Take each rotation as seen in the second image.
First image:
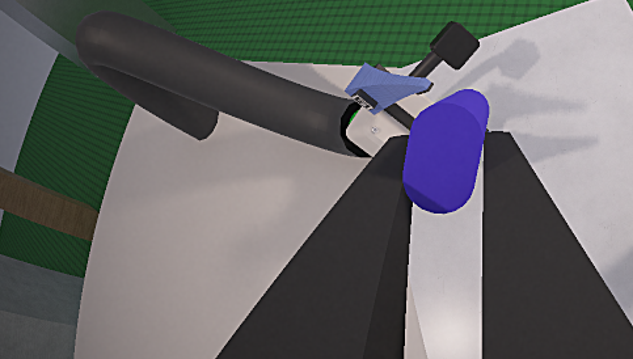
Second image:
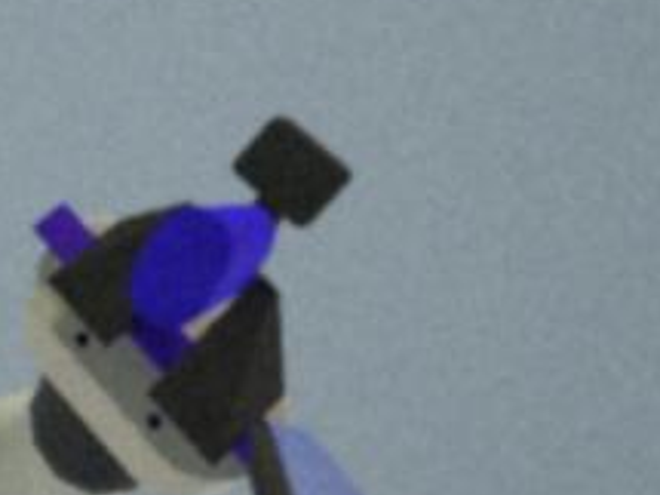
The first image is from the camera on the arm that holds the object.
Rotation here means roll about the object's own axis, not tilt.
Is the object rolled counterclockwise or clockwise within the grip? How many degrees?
counterclockwise, 14.1 degrees
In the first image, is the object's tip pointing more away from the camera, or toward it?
away
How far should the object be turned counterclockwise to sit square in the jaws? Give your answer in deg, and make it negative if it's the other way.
-14.1
